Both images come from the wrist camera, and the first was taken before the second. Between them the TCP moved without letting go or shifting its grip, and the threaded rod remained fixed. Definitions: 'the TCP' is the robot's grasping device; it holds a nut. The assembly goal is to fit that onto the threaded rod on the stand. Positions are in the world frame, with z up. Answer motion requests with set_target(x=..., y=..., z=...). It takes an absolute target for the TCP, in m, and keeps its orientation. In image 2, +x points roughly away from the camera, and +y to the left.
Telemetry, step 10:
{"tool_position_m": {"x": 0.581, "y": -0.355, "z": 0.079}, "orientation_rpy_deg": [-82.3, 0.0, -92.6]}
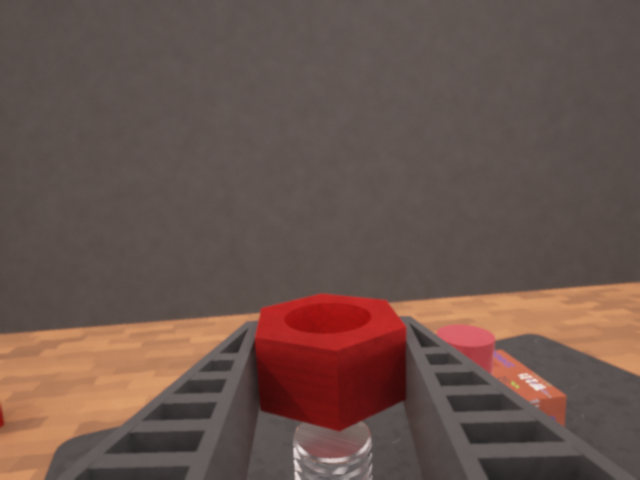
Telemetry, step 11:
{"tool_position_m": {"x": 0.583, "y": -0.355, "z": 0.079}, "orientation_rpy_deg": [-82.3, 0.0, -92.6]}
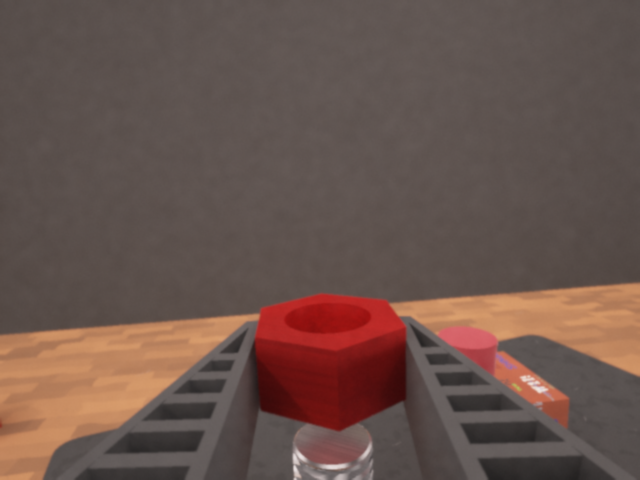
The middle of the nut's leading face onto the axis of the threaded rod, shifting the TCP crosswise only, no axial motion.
set_target(x=0.583, y=-0.355, z=0.079)
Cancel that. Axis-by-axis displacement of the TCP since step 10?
{"x": 0.002, "y": 0.000, "z": 0.000}
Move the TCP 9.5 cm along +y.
set_target(x=0.583, y=-0.260, z=0.079)
